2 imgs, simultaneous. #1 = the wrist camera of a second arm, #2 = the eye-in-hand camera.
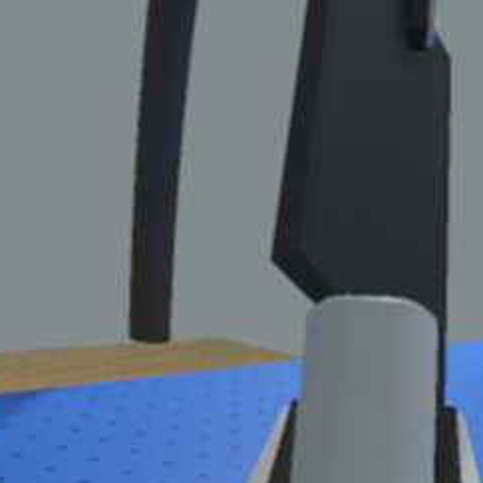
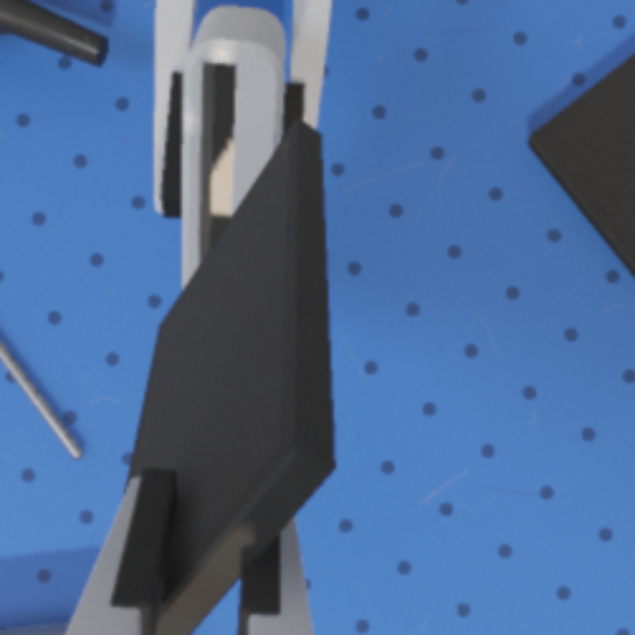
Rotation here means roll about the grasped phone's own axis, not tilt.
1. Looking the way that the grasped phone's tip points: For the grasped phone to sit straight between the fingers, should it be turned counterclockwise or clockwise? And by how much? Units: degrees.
counterclockwise, 30 deg
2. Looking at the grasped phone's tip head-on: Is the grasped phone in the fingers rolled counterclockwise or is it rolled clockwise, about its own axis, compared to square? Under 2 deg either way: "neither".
counterclockwise
